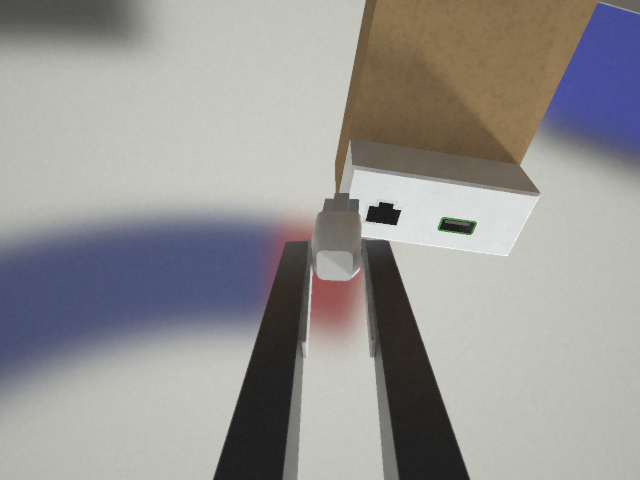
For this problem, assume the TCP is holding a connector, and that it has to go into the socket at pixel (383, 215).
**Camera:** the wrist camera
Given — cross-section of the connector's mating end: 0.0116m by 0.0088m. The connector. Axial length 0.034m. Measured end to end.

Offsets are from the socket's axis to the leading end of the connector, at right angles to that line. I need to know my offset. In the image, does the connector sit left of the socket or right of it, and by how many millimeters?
Left of it, 14.2 mm
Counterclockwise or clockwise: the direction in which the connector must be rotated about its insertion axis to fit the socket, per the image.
clockwise
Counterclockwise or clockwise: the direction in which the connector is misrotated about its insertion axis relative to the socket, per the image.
counterclockwise
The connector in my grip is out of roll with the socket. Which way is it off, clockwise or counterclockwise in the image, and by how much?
Counterclockwise, by 11°.
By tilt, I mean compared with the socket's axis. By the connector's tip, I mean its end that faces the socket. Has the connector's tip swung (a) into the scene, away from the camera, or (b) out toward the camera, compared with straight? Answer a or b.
a
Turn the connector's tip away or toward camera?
toward
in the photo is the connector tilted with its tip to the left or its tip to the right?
right
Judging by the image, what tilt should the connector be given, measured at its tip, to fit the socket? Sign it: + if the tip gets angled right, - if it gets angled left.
-4°
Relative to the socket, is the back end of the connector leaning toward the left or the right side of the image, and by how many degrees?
Toward the left side, 4 degrees
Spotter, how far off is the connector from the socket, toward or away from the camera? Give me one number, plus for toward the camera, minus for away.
+11.9 mm
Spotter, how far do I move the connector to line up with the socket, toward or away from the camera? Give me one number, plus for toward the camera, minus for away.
-11.9 mm
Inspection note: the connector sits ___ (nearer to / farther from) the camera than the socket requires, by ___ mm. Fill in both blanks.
Nearer to, 11.9 mm
